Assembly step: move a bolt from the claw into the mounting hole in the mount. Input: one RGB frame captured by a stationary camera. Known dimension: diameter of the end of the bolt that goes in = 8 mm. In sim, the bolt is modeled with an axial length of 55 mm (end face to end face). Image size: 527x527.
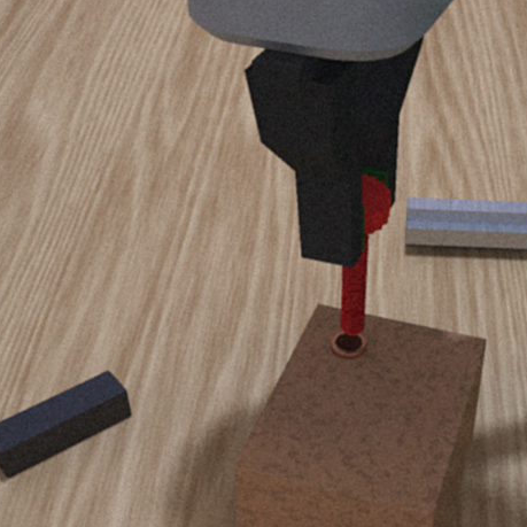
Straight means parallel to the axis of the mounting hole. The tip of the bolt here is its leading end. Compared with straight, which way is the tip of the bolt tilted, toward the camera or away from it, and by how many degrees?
Away from the camera, 5°
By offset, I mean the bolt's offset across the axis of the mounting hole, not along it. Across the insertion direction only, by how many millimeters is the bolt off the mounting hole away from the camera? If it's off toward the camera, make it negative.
+2.6 mm
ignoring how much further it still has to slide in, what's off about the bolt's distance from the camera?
it's too far
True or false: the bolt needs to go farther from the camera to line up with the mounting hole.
False
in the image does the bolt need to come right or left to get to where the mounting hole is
left
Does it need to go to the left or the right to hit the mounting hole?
left
